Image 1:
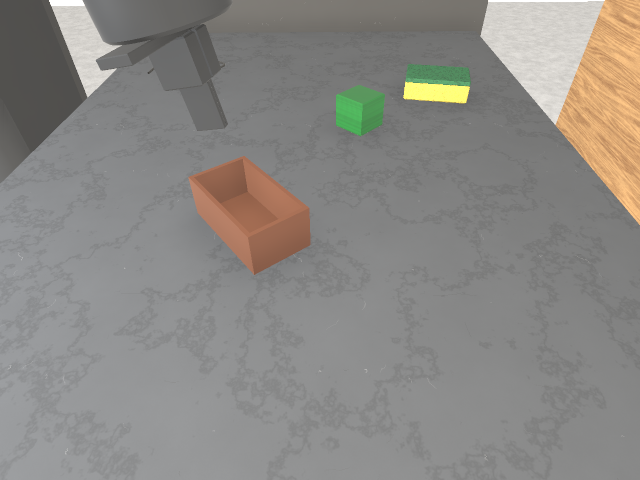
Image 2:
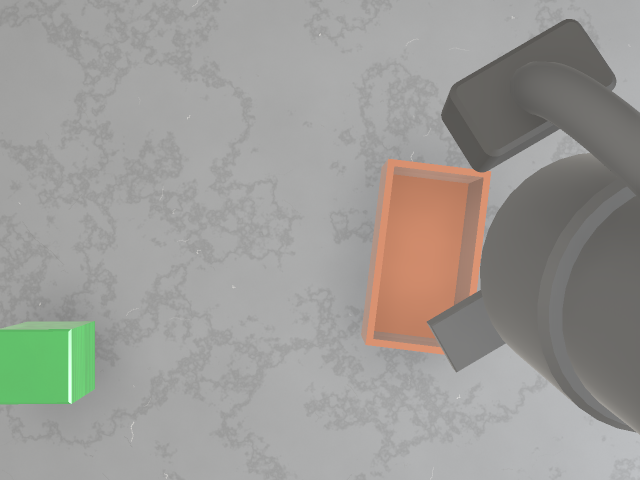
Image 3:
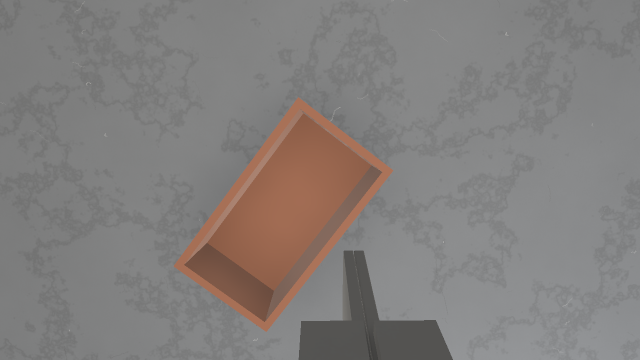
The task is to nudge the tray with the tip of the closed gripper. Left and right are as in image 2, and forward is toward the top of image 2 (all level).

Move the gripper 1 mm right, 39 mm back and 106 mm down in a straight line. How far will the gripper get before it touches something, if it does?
About 82 mm
